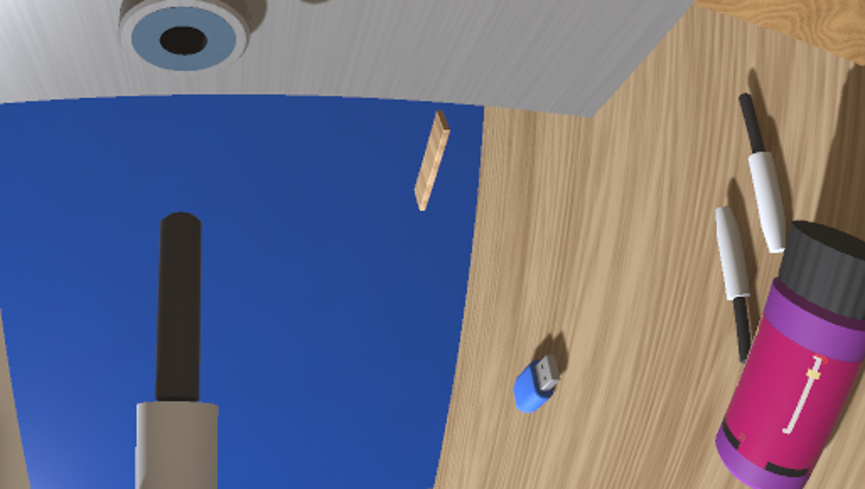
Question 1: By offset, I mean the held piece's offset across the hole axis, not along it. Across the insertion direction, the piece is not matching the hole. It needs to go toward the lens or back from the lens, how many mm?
Toward the lens, 6.3 mm.
